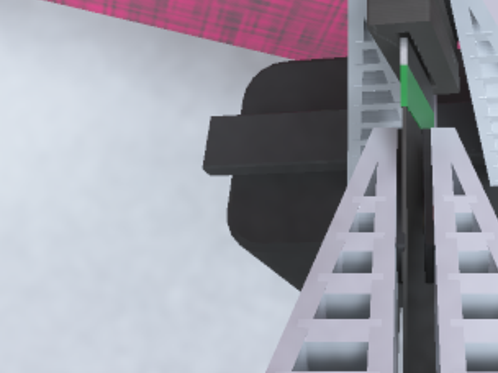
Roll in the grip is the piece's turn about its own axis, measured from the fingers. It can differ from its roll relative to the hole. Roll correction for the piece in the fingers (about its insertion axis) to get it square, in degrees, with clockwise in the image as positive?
10°

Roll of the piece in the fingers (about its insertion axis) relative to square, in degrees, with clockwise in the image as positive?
-10°

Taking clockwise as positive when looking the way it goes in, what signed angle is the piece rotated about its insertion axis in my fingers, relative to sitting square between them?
-10°
